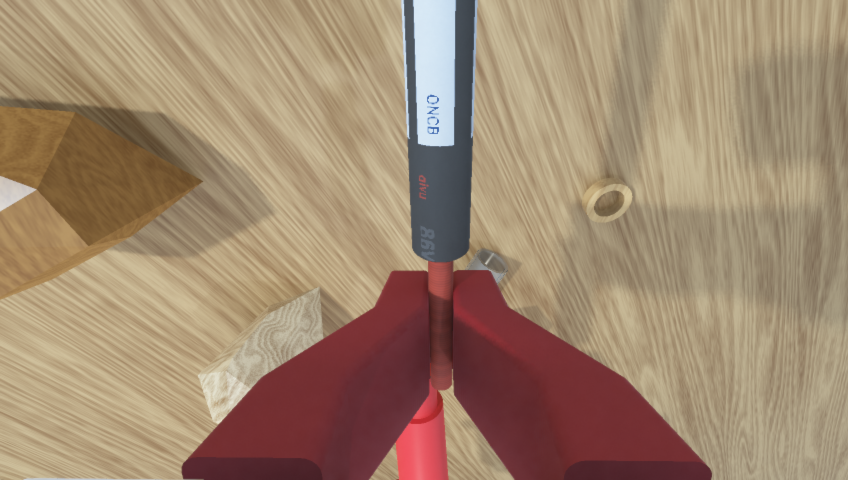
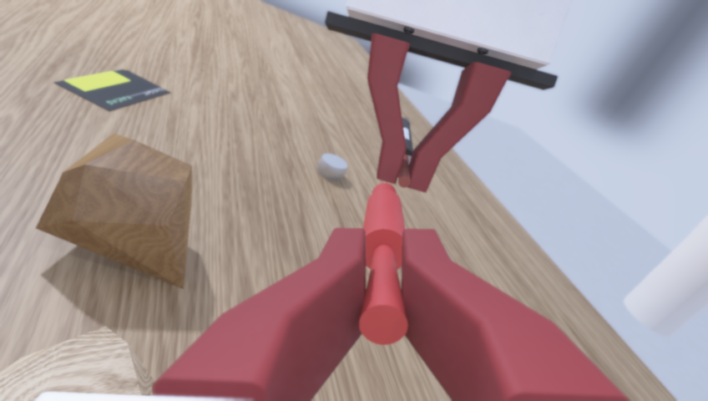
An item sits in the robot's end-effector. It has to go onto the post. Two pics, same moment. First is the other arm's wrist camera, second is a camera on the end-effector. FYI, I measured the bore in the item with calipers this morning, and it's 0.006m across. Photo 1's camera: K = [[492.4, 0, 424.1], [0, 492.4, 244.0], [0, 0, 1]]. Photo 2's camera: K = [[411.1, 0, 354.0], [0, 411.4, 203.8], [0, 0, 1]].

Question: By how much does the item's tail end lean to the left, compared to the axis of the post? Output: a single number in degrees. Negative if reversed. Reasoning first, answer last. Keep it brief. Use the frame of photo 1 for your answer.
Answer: Leading end at [414, 367]
30 mm back along its center line: [420, 437]
If it were straight, that would be at [418, 435]
The difference has a component of 2.4 px to the right
At about 3.26 px/mm, that's 2.4 / 3.26 = 0.7 mm
Its tail end leans asin(0.7 / 30) = 1° that way, so its leading end points to the left
Answer: -1
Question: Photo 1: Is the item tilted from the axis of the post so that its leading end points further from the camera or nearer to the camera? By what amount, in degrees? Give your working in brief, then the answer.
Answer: Leading end at [414, 367]
30 mm back along its center line: [420, 437]
If it were straight, that would be at [418, 435]
The difference has a component of 1.7 px nearer to the camera
At about 2.84 px/mm, that's 1.7 / 2.84 = 0.6 mm
Its tail end leans asin(0.6 / 30) = 1° that way, so its leading end points further from the camera
Answer: further, 1°
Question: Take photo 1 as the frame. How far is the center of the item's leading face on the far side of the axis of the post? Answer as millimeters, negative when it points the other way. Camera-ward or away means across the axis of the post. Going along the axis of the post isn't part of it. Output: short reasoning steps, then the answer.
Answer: Photo 1: leading end at [414, 367], post at [441, 382]
Photo 2: leading end at [384, 194], post at [404, 182]
Let g be the gap along the axis, d the offset away from photo 1's camera, and s the offset to the right in photo 1
s ≈ -7.0 mm
In photo 1 it looks -3.9 mm out along the axis: 0.66 g - 0.75 d - 0.03 s = -3.9
In photo 2 it looks 5.3 mm out along the axis: 0.32 g + 0.88 d + 0.35 s = 5.3
Solving: g = 2.7 mm, d = 7.8 mm
Answer: 7.8
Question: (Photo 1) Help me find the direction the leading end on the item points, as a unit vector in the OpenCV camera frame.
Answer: [-0.05, -0.85, -0.53]
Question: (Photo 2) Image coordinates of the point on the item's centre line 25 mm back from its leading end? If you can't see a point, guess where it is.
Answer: [384, 214]
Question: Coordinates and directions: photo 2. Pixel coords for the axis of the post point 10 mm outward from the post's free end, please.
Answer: [404, 189]
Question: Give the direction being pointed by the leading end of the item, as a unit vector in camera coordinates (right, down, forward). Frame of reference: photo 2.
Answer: [0.07, -0.35, 0.93]
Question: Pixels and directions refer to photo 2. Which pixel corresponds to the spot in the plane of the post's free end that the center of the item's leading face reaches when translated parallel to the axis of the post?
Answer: [384, 192]
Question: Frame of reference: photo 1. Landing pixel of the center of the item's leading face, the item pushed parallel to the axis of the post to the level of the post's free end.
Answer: [414, 360]
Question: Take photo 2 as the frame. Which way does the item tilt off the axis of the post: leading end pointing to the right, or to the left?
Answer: left
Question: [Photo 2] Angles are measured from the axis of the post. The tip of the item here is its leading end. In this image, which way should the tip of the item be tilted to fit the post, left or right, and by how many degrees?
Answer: Right, 2 degrees
